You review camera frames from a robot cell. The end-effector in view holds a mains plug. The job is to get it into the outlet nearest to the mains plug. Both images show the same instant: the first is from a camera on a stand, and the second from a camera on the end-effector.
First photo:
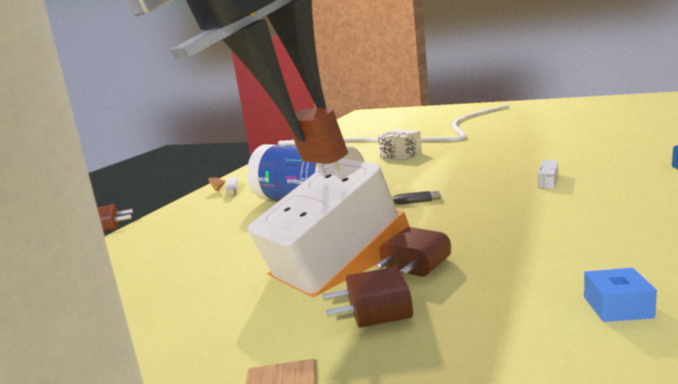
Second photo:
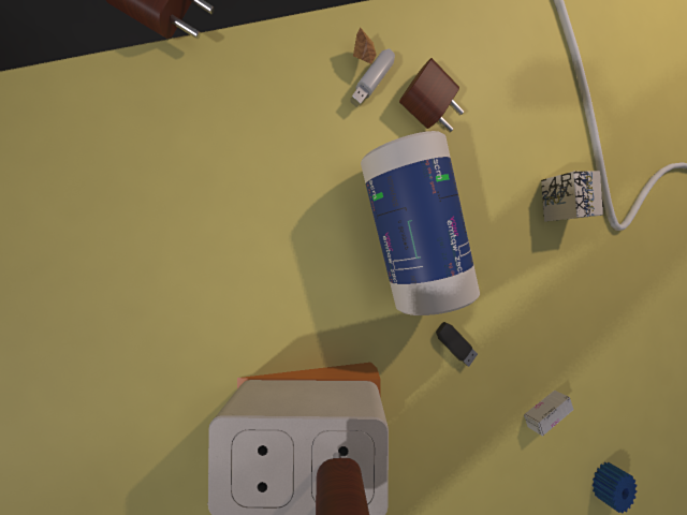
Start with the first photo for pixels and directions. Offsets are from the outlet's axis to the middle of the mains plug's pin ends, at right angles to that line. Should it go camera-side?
No.
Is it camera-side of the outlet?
Yes.
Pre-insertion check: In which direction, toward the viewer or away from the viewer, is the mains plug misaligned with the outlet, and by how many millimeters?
Toward the viewer, 2 mm
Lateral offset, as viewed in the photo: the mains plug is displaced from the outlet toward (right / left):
Left
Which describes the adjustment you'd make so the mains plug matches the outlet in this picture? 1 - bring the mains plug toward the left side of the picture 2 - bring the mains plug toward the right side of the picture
2
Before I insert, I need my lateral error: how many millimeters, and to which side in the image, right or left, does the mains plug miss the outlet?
3 mm, left
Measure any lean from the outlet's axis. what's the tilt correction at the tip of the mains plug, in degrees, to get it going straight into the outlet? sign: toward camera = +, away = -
-5°
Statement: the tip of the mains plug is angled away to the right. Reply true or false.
false
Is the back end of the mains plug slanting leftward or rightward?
It slants rightward.
